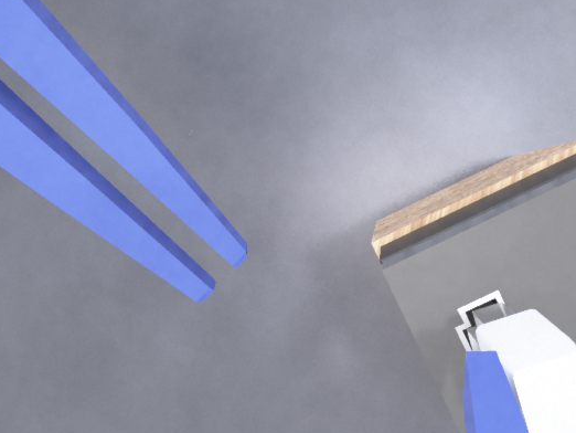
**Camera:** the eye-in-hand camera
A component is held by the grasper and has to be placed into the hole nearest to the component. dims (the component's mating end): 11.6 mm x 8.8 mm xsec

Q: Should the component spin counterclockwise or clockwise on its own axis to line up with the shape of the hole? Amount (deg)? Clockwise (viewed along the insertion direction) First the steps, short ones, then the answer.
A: Across its leading end, its midline runs from (474, 338) to (514, 325)
Matched to the hole, that would run from (475, 341) to (512, 322)
So it's rolled about 9° clockwise
Answer: counterclockwise, 9 degrees
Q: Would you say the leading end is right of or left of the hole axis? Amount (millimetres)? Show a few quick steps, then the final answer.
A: Leading end at (494, 331), hole at (492, 330)
Gap along the axis ≈ 1.2 mm
Pushed straight in, it lands at (493, 330)
Its miss has a component of 0.6 px right
Scale that way ≈ 4.77 px/mm
Offset = 0.6 / 4.77 = 0.1 mm
Answer: right, 0.1 mm
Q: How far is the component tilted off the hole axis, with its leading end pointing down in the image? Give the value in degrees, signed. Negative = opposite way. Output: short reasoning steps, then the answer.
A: Leading end at (494, 331)
30 mm back along its center line: (543, 387)
If it were straight, that would be at (522, 369)
The difference has a component of 18.8 px down in the image
At about 5.98 px/mm, that's 18.8 / 5.98 = 3.1 mm
Its tail end leans asin(3.1 / 30) = 6° that way, so its leading end points up in the image
Answer: -6
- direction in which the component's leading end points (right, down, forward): [-0.04, -0.08, 1.00]
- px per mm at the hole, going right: 4.8
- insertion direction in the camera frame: [0.08, 0.02, 1.00]
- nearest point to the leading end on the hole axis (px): (493, 332)
